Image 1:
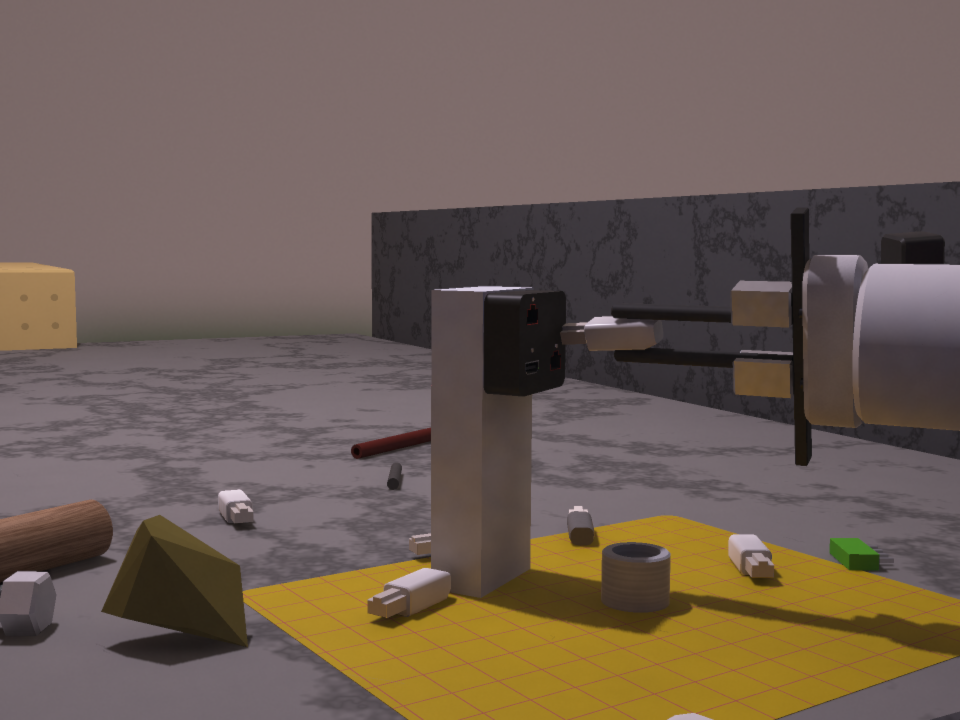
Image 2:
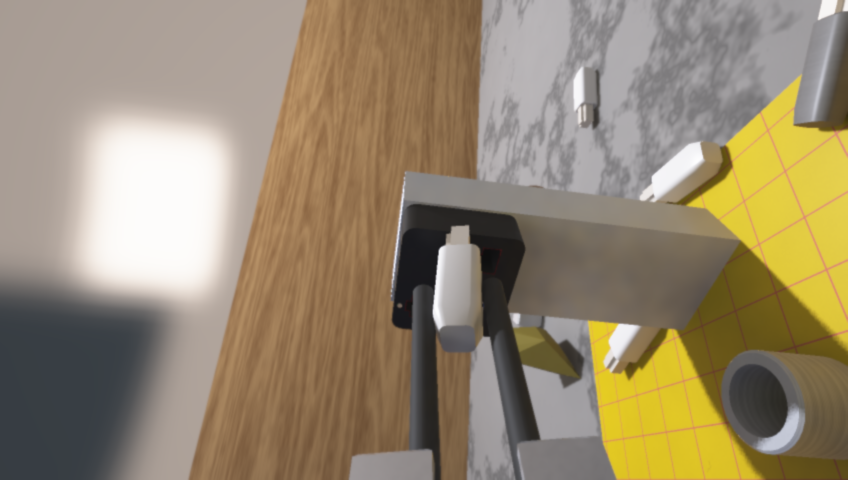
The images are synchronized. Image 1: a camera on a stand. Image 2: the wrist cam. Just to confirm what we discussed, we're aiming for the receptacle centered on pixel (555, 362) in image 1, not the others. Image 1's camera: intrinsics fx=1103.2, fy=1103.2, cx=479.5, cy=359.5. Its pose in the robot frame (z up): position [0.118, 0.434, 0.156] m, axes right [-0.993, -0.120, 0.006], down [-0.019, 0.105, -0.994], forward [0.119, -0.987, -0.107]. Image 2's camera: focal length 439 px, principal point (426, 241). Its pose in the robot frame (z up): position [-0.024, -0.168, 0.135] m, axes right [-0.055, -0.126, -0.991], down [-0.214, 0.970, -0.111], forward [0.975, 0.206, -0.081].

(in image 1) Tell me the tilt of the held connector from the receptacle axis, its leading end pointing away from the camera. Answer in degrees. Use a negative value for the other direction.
4
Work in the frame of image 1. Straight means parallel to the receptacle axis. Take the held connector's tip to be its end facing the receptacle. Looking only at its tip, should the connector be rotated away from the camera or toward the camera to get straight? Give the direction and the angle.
Toward the camera, 4°
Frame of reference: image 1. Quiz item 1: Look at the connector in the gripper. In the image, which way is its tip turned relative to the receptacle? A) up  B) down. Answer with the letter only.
B
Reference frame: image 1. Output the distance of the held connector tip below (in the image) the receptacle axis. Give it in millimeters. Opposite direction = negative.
-14.3
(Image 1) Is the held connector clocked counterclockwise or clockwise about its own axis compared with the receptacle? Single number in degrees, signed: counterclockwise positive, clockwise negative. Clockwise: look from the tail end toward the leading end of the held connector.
15
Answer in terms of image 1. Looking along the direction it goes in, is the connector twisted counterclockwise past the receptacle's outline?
Yes.
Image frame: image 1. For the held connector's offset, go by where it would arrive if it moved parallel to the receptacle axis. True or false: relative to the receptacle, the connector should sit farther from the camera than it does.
False
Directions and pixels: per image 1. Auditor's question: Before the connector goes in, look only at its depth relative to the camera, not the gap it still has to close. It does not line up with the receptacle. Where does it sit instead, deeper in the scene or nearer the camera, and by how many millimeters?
Deeper in the scene, 8.6 mm
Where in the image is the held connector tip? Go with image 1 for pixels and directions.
(565, 334)
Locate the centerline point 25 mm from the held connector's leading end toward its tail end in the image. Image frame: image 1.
(609, 333)
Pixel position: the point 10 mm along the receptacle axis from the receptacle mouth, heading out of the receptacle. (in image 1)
(573, 363)
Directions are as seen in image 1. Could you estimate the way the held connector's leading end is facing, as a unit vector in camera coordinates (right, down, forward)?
[-0.85, 0.02, 0.52]
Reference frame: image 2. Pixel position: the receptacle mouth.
(489, 261)
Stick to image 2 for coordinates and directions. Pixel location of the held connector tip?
(461, 238)
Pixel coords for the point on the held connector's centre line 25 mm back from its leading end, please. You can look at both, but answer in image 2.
(459, 280)
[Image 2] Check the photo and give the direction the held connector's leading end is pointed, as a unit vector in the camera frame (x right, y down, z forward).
[0.08, -0.59, 0.81]
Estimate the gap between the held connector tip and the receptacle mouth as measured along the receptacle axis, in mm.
0.7
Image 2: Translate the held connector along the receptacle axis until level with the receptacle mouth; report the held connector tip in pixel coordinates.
(461, 237)
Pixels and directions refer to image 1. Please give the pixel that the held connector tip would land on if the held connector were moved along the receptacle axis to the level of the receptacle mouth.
(564, 334)
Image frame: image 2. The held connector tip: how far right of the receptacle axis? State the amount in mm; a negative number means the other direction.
-9.2
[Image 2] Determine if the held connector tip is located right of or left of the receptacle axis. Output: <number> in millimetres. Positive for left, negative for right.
9.2
